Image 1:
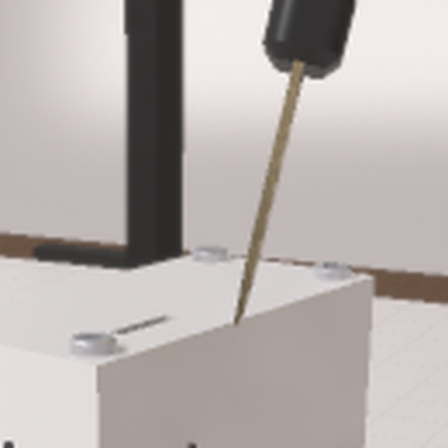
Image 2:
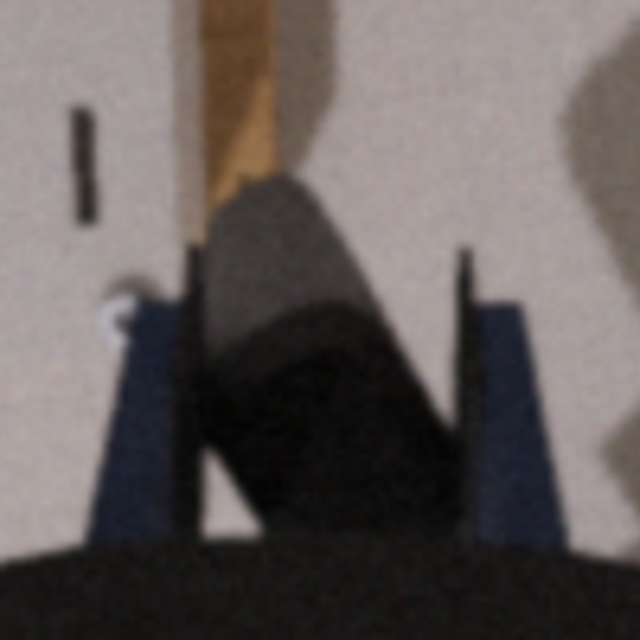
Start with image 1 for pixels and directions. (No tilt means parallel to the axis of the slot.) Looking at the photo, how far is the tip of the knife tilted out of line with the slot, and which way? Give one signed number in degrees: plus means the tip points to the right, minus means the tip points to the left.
-12.6°
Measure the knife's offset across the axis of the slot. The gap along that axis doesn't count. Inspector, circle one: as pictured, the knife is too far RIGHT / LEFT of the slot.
Right
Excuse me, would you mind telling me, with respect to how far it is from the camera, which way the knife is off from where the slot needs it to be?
Too near the camera
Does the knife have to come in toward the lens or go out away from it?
out
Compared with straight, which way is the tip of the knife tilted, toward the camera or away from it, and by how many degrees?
Toward the camera, 11.2°
